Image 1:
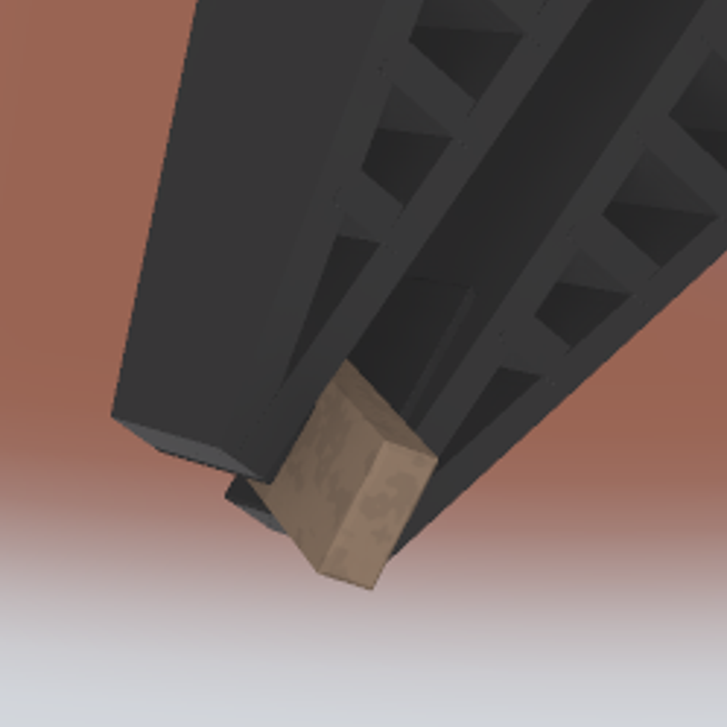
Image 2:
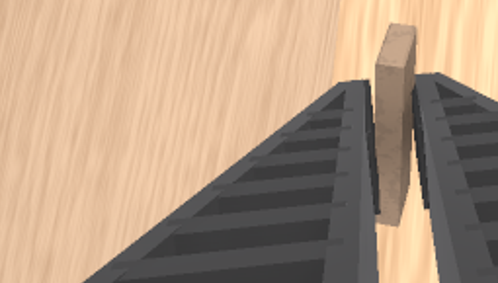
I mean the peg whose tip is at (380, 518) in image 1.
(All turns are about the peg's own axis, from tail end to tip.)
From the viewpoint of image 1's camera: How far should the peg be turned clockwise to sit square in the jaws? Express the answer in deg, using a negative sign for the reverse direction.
+16
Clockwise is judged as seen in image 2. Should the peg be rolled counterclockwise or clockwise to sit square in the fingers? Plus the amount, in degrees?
Counterclockwise, 16°
